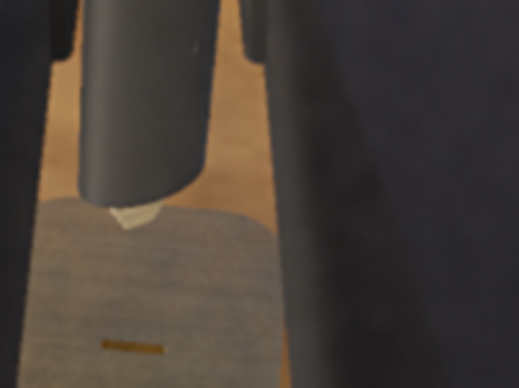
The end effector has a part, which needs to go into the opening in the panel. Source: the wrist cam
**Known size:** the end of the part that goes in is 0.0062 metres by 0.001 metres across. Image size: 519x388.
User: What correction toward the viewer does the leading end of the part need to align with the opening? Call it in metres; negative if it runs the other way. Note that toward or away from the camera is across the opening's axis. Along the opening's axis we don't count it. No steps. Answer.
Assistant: 0.0042
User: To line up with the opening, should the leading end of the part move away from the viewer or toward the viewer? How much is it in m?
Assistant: Toward, 0.0042 m
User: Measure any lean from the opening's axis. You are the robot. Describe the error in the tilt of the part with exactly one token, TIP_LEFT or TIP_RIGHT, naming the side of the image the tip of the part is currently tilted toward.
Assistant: TIP_LEFT
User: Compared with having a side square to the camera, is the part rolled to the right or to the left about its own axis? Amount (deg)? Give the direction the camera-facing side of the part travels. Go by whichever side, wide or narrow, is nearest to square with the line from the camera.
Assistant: Right, 29.7 degrees
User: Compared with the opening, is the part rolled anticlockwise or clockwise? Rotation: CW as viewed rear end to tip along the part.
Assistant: Anticlockwise
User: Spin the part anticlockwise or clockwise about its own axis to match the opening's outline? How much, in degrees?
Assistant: Clockwise, 34.5 degrees
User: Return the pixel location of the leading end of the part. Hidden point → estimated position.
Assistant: [139, 222]
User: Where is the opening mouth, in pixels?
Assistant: [133, 347]
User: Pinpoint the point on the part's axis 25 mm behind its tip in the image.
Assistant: [151, 27]
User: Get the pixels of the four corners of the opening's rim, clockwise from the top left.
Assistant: [102, 338], [165, 345], [164, 355], [100, 349]
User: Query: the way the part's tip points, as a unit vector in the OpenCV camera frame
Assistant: [-0.06, 0.81, 0.58]
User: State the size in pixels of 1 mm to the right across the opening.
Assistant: 10.2
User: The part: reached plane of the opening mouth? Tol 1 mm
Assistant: No
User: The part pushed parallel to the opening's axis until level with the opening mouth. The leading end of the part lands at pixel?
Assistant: [139, 312]
